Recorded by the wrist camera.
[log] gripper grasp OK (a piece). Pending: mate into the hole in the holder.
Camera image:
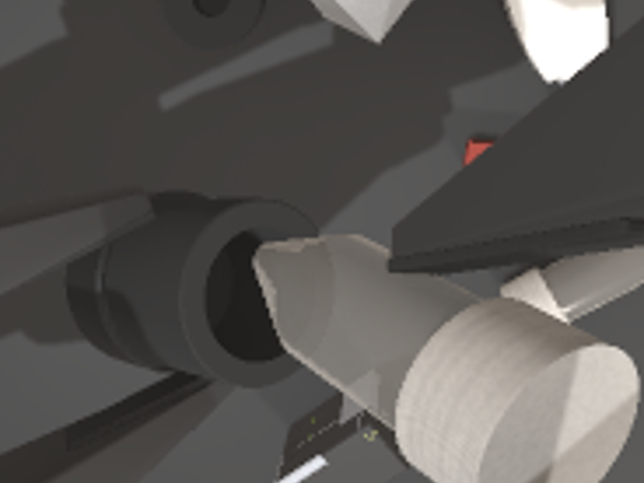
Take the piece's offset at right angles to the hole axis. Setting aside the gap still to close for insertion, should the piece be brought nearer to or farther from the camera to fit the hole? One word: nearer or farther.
farther
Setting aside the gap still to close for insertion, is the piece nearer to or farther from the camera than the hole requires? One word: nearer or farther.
nearer
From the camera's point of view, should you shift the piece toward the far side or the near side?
The far side
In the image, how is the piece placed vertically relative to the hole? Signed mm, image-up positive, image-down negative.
+5.6 mm
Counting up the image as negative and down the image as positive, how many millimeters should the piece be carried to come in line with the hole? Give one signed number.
+5.6 mm
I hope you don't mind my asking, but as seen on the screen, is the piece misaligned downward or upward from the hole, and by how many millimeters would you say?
Upward, 5.6 mm
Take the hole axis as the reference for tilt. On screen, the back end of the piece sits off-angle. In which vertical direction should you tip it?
Up
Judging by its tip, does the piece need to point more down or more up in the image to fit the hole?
down
